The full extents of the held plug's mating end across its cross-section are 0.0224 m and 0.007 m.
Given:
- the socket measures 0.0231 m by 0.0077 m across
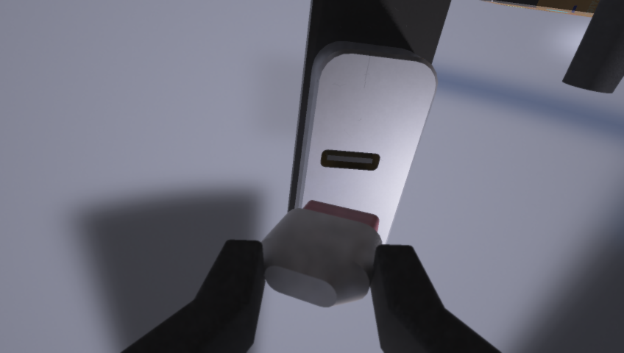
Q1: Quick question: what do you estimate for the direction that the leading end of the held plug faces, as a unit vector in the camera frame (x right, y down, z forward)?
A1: [0.37, -0.38, 0.85]
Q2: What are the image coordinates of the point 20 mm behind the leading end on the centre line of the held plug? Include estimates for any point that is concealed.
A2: [318, 255]
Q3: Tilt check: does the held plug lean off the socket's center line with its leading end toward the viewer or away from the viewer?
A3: away
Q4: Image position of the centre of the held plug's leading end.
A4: [341, 216]
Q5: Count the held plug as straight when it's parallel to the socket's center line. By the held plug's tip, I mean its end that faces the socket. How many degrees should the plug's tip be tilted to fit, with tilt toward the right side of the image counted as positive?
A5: -23°
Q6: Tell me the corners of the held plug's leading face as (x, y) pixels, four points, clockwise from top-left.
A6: [307, 198], [380, 215], [377, 235], [307, 217]
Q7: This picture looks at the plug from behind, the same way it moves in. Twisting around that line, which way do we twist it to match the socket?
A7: Clockwise.
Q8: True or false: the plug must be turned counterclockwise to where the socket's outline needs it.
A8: False
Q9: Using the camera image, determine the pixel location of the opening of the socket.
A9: [350, 160]
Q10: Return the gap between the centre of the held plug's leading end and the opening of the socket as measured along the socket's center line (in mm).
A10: 32 mm
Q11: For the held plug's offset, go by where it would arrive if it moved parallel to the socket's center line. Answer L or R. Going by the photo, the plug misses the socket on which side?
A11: L
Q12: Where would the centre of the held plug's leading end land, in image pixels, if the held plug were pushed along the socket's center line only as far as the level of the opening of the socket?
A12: [329, 164]
